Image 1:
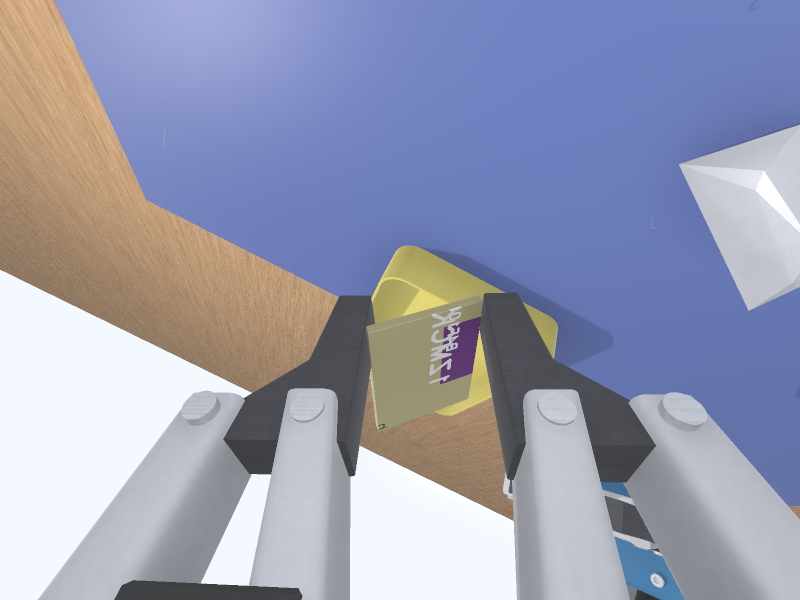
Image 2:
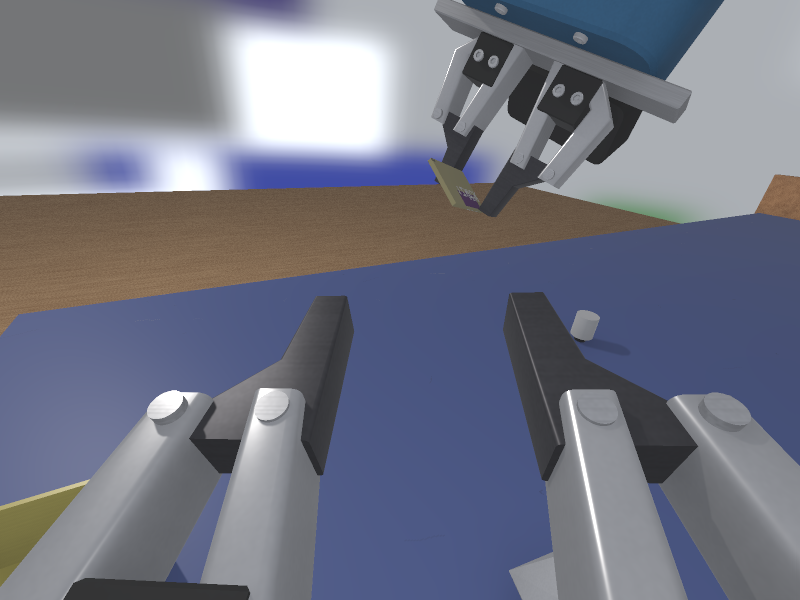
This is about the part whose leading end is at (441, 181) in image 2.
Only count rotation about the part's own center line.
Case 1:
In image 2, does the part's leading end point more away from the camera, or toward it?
Toward
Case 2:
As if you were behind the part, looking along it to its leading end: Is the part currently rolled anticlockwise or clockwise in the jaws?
Anticlockwise
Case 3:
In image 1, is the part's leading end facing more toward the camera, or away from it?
Away
